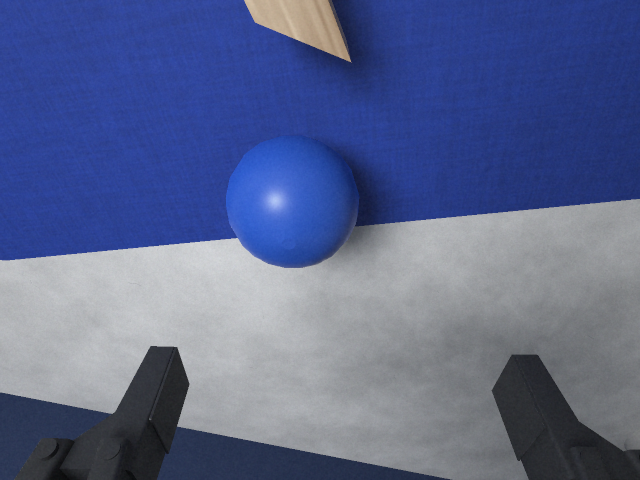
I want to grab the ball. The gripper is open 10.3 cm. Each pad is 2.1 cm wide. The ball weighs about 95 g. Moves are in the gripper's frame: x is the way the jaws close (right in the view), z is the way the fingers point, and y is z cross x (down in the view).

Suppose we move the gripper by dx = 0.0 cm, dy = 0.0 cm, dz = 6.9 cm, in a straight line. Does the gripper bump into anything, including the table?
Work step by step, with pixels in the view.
Path of the gripper's tip: (343, 369) to (337, 239)
Height above the table: 12.8 cm to 6.0 cm
Nothing is in the way.
Answer: No.

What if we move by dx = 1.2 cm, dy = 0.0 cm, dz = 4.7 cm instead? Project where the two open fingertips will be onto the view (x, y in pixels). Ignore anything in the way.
(243, 268) and (487, 274)

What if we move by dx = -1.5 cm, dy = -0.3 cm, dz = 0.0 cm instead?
(136, 359) and (458, 366)

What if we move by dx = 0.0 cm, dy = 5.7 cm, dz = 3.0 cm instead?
(225, 379) and (440, 384)
